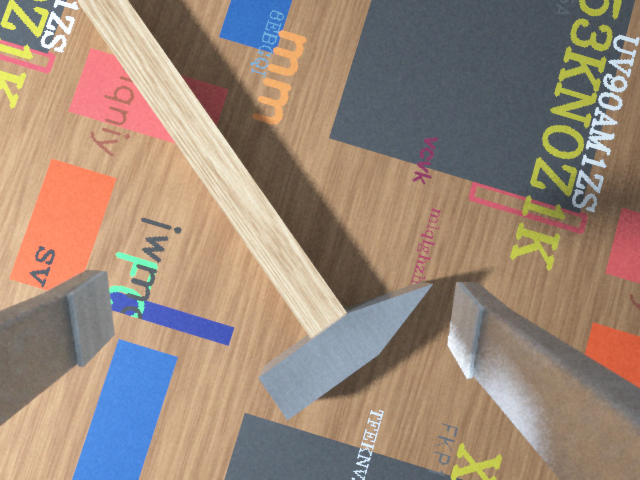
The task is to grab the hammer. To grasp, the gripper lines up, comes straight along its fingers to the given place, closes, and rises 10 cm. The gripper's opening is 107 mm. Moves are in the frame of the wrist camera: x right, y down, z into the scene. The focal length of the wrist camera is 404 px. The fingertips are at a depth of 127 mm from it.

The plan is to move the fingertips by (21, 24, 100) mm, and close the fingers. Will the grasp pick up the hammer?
No

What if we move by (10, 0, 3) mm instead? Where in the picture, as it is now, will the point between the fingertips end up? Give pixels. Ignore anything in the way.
(314, 307)

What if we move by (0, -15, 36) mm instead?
(290, 256)

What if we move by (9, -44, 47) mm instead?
(314, 188)
